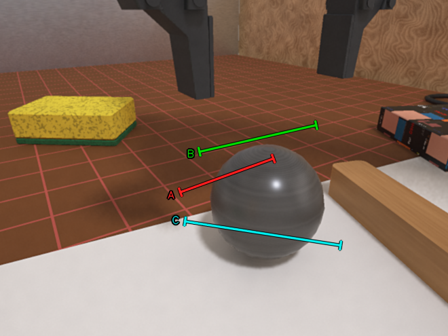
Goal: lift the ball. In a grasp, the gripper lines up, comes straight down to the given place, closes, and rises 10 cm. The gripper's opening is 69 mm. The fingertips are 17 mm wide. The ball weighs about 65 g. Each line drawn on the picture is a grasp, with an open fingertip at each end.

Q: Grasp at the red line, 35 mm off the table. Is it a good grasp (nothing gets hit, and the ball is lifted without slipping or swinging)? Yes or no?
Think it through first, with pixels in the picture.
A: Open fingertips: (180, 192) and (273, 158)
Way in: clear.
The fingers overlap it by 16 mm from their tips.
They meet a corner or a slope.
That's too steep for friction to hold.
Answer: No
